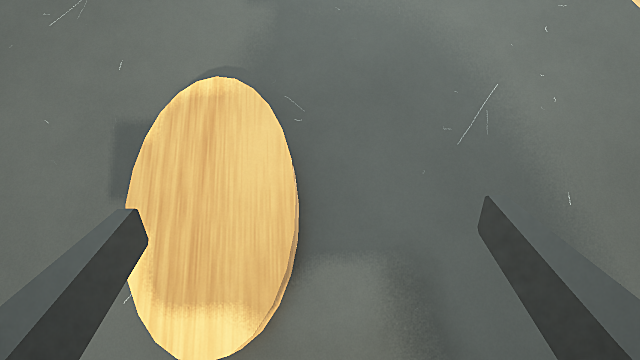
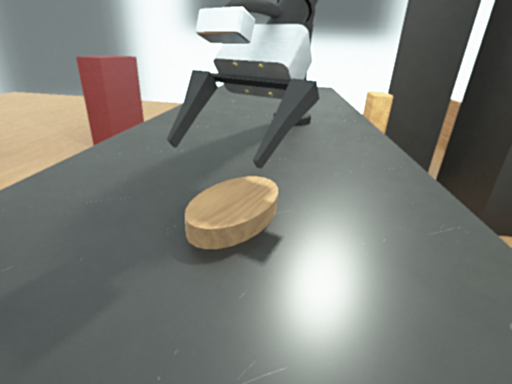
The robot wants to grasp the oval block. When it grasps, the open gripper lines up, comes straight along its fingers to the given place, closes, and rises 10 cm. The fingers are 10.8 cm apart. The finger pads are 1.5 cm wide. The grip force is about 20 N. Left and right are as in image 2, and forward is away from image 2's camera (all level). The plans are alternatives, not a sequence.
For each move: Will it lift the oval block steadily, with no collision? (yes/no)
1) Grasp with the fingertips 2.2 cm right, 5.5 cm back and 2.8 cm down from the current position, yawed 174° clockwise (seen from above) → no
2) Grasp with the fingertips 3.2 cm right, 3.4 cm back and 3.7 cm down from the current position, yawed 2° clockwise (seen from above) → yes
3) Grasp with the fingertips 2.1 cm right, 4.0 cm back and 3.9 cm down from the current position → yes
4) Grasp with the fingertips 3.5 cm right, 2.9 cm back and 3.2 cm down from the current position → yes
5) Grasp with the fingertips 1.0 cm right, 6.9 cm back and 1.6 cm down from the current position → no
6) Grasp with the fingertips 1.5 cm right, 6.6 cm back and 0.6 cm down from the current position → no
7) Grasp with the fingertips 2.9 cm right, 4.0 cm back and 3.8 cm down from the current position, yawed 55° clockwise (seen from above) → no
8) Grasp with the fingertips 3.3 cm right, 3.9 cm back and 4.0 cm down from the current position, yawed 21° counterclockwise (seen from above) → yes
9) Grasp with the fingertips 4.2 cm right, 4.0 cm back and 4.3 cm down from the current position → yes
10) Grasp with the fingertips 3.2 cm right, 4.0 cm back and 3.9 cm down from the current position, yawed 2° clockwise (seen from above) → yes
